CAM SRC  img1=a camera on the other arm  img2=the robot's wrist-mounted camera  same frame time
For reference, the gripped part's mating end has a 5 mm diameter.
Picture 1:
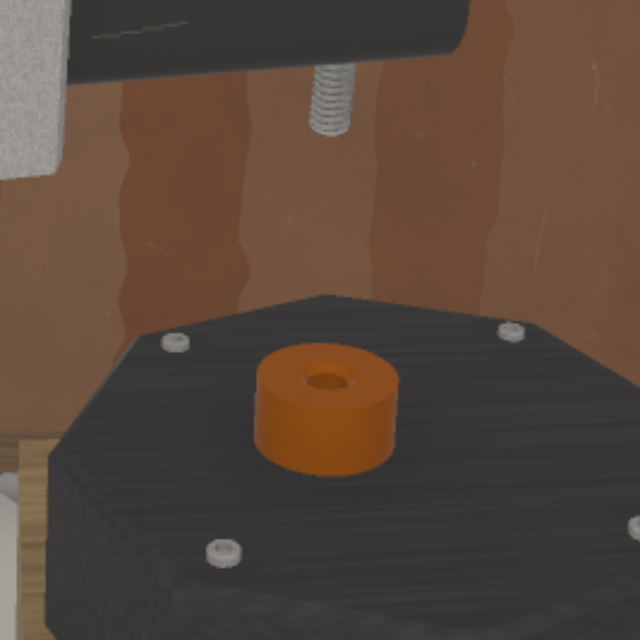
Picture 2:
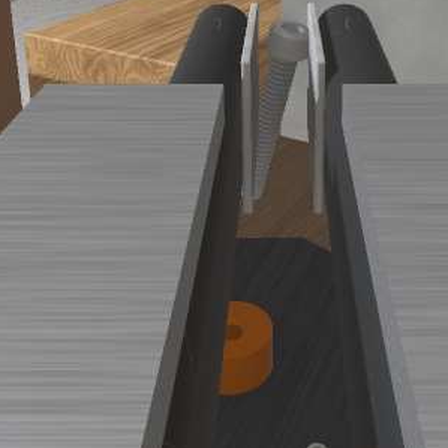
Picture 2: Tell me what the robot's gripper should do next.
Swing the gripped part's top 13° to the left and 7° further from the camera, pivoting on its leading end. Shift the gripped part 4.5 mm to the left and 5.6 mm further from the camera. Then guide it straight in.
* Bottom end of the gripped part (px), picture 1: (329, 125)
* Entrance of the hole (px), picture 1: (327, 375)
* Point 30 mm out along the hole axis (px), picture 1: (341, 156)
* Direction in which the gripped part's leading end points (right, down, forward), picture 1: [-0.09, 0.89, 0.45]
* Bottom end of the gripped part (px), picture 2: (249, 191)
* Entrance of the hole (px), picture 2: (230, 328)
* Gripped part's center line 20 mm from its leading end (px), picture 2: (272, 104)
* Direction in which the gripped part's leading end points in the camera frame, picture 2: [-0.23, 0.89, 0.39]
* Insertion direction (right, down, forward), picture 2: [0.00, 0.95, 0.31]
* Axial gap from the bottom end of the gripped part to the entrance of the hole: 36.3 mm
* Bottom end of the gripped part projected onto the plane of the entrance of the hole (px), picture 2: (251, 345)
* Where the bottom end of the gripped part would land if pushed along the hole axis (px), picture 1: (312, 400)
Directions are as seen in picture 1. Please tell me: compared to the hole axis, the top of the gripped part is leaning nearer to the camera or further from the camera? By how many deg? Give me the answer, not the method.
14° nearer
